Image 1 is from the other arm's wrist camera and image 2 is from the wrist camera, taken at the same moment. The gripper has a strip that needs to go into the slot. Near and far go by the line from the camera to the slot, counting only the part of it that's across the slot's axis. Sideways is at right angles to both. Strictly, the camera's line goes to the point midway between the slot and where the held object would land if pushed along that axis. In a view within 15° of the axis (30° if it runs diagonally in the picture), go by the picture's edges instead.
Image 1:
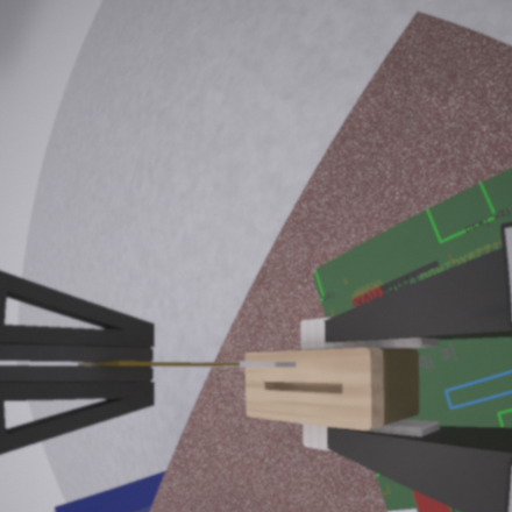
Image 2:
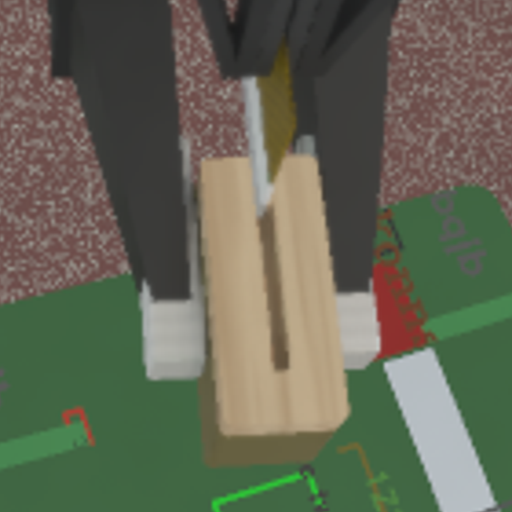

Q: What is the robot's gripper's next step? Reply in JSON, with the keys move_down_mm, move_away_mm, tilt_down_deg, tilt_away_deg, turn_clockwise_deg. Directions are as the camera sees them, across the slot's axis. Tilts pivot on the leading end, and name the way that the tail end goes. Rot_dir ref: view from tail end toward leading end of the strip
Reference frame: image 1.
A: {"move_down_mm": 4.9, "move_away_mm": 11.3, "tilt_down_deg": 2, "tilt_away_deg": -4, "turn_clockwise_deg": 0}
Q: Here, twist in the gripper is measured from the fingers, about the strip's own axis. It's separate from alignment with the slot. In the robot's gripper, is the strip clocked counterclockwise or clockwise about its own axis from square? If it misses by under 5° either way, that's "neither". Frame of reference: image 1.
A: neither
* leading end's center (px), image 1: [250, 365]
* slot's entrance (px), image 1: [299, 387]
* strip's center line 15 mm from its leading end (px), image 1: [168, 364]
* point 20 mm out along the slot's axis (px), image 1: [230, 393]
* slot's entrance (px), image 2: [273, 284]
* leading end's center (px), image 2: [250, 129]
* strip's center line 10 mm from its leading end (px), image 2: [260, 93]
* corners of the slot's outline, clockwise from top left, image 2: [256, 204], [271, 203], [290, 369], [274, 370]
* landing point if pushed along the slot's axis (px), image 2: [225, 212]
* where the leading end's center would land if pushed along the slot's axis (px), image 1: [337, 362]
